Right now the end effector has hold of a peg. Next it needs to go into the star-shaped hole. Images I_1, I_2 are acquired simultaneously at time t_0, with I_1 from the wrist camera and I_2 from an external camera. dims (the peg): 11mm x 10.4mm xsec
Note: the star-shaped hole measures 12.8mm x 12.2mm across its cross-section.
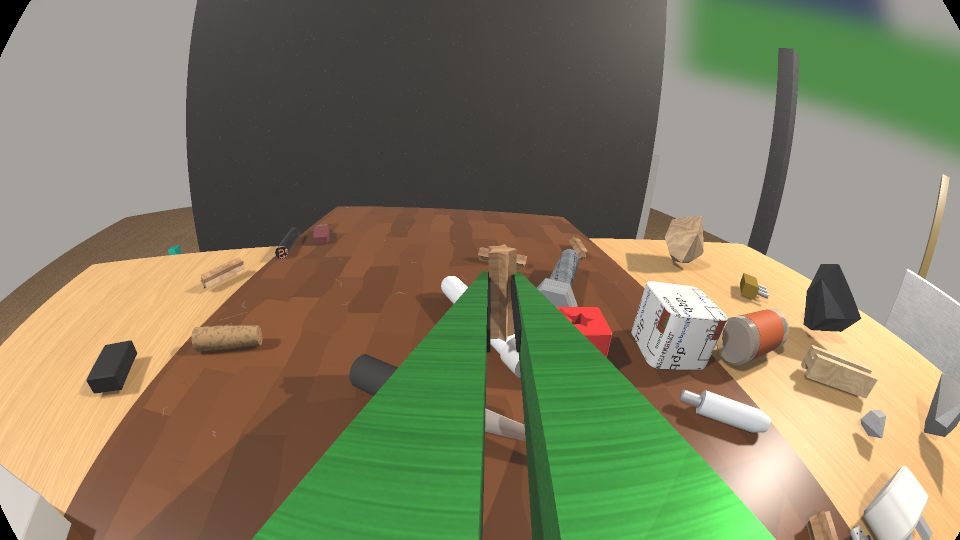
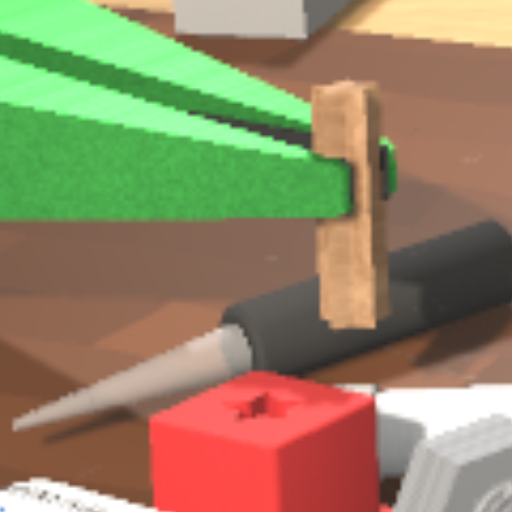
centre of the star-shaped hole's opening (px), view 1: (580, 319)
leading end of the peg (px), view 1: (501, 334)
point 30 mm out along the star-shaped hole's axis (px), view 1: (588, 259)
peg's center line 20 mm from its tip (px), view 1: (501, 293)
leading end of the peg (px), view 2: (354, 321)
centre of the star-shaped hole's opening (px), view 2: (263, 407)
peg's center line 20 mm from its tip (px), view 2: (349, 200)
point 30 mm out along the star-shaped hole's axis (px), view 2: (254, 216)
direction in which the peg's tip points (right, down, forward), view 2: [0.02, 0.98, 0.17]
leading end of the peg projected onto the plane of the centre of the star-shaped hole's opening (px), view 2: (355, 323)
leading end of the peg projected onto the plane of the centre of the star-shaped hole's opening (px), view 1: (501, 335)
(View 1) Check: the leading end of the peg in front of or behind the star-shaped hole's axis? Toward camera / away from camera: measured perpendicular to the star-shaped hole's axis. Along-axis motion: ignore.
in front
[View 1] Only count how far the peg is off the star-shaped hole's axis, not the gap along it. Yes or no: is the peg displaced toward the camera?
Yes
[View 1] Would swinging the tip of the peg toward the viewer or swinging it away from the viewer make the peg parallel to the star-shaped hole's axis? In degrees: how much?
toward, 1.3 deg
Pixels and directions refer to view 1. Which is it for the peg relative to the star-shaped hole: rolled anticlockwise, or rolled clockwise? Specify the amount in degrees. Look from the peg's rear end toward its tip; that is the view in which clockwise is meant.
0.0 deg
